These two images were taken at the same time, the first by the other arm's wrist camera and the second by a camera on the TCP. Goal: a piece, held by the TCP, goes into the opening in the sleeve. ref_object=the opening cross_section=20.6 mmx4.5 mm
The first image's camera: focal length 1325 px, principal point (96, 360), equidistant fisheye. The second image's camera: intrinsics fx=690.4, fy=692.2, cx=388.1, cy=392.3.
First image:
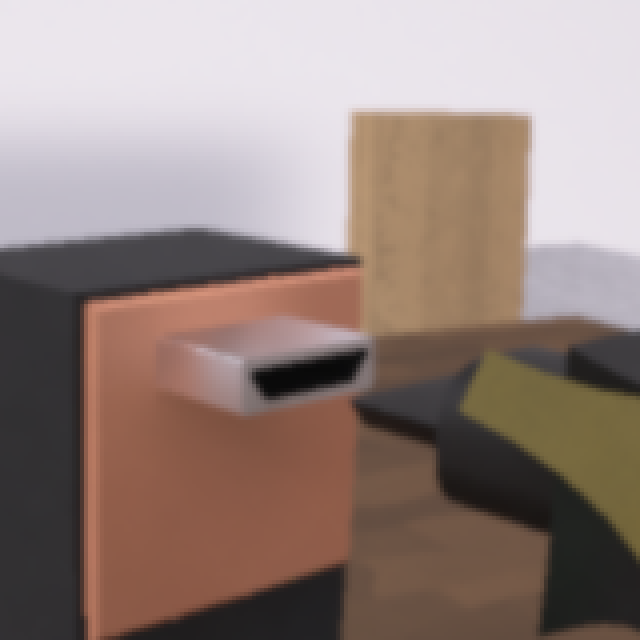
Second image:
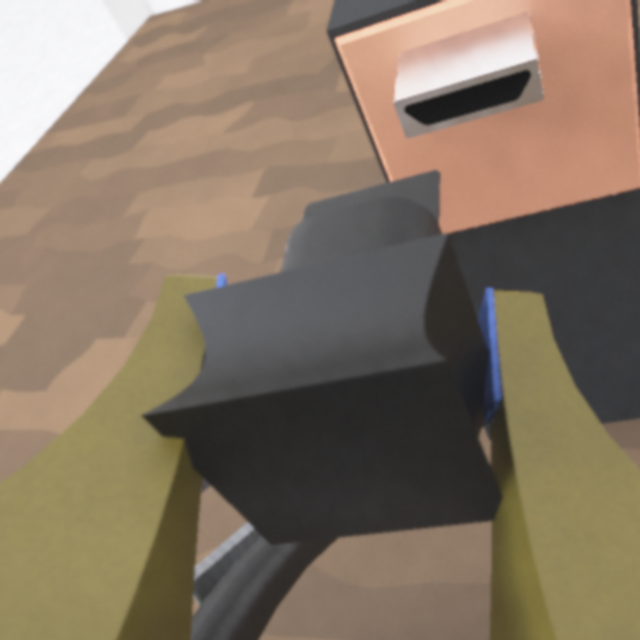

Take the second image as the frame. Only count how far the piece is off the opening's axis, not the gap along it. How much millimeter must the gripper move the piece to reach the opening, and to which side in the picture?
12.9 mm to the right

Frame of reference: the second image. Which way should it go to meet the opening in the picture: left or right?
Right

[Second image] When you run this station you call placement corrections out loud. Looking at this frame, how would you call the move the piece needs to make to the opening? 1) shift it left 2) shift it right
2
